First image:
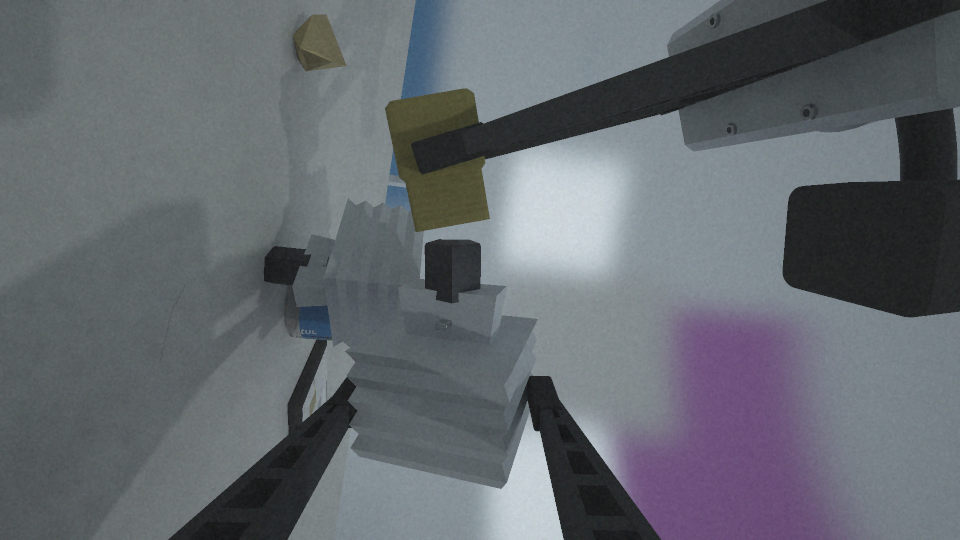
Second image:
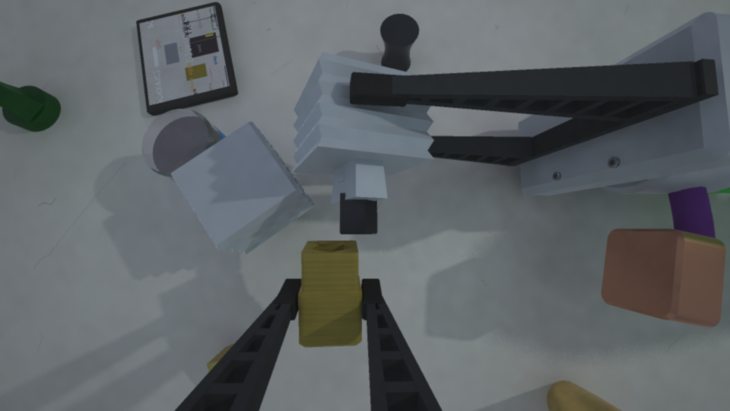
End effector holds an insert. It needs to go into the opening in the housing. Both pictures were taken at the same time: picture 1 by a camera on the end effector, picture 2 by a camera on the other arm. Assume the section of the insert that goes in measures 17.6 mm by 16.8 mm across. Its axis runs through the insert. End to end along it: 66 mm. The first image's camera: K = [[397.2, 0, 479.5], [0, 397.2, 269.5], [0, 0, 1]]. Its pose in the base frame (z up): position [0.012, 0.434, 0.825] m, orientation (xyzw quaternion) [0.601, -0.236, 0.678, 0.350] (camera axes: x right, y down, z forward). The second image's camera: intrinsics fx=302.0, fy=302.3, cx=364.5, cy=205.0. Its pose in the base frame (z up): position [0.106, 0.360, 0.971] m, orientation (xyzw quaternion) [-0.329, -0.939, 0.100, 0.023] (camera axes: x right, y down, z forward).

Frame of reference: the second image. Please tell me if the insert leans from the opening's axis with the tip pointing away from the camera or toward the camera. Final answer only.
Toward
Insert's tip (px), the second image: x=356, y=234
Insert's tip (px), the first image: x=453, y=242
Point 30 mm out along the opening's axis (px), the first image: x=468, y=305
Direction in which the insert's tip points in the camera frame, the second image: [0.00, 1.00, -0.09]
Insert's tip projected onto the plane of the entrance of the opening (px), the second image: x=356, y=245
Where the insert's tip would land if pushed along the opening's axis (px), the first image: x=450, y=226
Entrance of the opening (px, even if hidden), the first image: x=453, y=222
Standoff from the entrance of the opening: 5.1 mm
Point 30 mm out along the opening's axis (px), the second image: x=330, y=177
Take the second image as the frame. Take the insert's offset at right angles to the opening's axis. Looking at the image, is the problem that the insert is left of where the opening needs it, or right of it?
It's right of it.
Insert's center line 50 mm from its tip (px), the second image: x=356, y=124
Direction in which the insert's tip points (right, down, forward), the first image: [0.02, -0.98, -0.19]
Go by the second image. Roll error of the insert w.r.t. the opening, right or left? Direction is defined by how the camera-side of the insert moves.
Right
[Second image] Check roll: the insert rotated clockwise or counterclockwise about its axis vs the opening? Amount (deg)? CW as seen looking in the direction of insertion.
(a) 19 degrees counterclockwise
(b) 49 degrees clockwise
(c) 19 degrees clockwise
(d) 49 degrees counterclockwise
a
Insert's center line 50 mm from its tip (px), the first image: x=453, y=386
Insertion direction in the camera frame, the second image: [0.00, 1.00, 0.10]
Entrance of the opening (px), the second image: x=330, y=246
